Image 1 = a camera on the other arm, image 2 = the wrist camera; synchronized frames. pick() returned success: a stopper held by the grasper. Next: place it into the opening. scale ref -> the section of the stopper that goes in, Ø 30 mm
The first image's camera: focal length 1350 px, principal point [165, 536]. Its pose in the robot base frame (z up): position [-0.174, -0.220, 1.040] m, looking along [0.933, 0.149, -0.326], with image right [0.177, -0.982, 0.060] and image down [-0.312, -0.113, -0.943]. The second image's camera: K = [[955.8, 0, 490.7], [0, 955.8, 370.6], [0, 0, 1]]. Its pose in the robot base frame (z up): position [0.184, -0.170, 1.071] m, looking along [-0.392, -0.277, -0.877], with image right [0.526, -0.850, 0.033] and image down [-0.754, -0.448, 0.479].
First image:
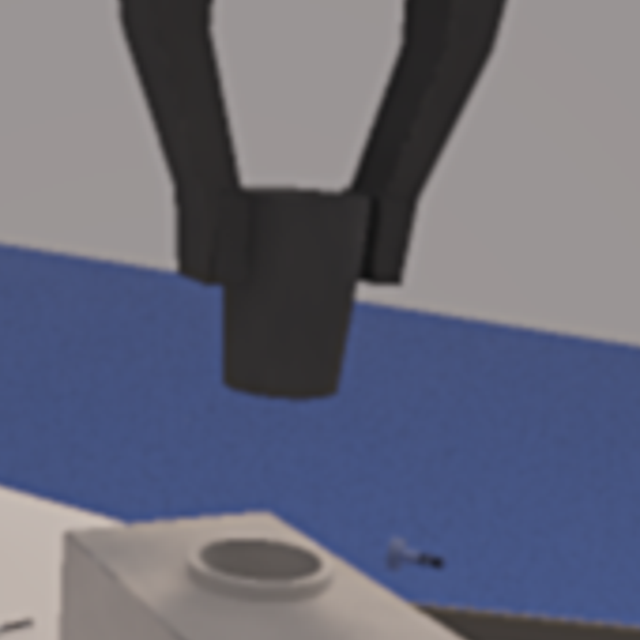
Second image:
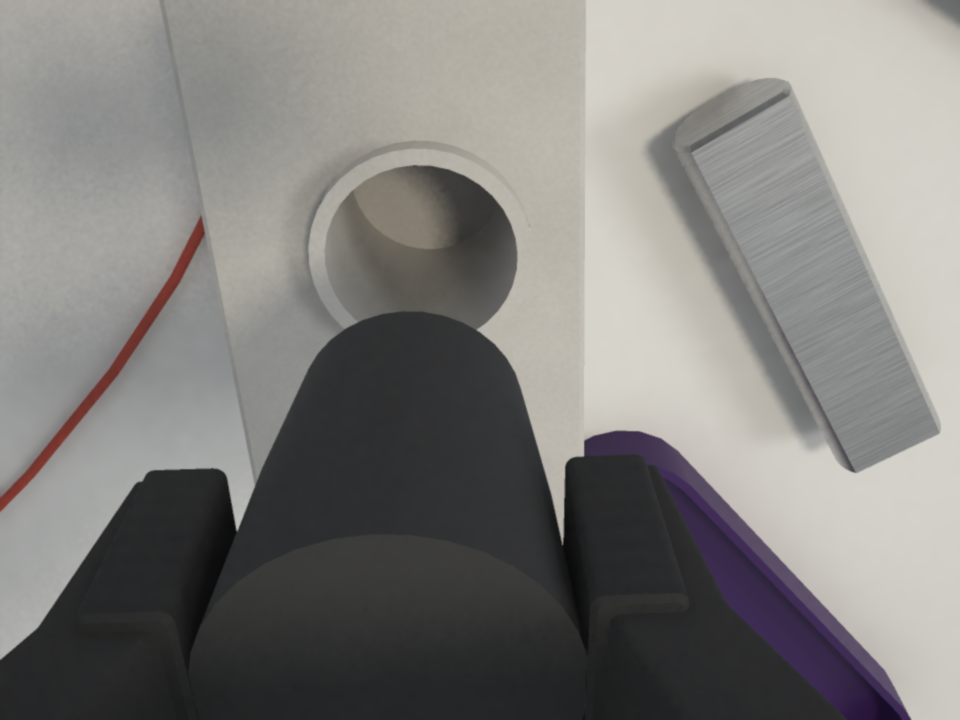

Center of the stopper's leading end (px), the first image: [280, 386]
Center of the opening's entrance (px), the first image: [260, 558]
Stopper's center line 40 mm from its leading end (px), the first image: [296, 208]
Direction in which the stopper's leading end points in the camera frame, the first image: [-0.06, 0.94, 0.33]
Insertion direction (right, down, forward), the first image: [-0.06, 0.94, 0.33]
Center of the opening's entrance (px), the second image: [421, 259]
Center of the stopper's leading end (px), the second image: [412, 411]
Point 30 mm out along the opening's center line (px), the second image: [414, 346]
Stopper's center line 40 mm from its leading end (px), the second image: [393, 661]
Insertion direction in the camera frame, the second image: [-0.03, -0.48, 0.88]
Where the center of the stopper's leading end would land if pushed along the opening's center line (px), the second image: [422, 272]
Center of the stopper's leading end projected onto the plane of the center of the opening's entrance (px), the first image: [264, 561]

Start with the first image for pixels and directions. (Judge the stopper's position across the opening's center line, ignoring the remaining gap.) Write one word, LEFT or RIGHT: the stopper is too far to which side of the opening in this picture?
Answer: RIGHT

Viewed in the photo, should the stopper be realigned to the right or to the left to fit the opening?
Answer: Left

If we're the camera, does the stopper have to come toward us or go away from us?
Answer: away from us
